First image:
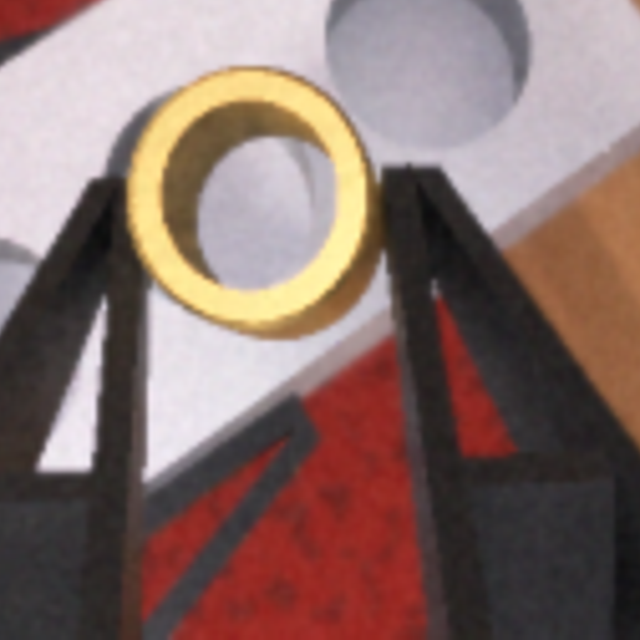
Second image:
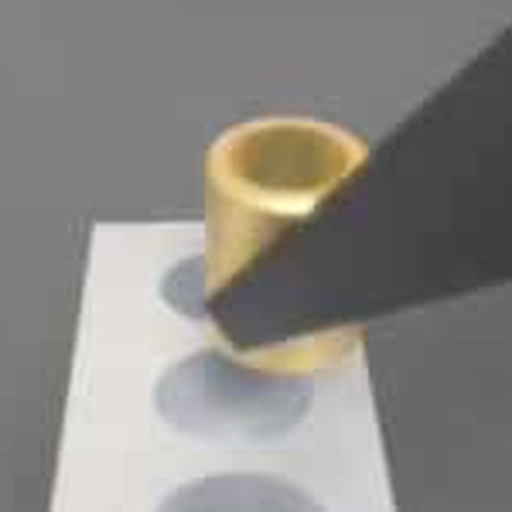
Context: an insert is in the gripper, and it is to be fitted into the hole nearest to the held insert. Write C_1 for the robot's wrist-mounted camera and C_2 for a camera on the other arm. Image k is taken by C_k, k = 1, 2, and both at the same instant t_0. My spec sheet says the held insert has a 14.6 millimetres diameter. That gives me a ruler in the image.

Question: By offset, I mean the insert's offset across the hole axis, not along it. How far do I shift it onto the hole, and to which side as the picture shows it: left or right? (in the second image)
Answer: 4.8 mm to the left
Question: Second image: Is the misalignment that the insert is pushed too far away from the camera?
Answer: Yes
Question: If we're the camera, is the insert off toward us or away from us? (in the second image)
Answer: away from us
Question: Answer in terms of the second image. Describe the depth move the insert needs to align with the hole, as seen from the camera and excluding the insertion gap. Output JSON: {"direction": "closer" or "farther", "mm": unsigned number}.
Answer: {"direction": "closer", "mm": 2.6}
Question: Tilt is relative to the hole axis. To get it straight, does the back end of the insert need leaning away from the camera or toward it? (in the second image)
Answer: Away from the camera
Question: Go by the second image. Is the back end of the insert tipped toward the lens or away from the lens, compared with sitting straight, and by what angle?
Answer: Toward the lens, 6°
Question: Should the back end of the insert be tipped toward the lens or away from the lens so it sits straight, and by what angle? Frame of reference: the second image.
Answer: Away from the lens, 6°
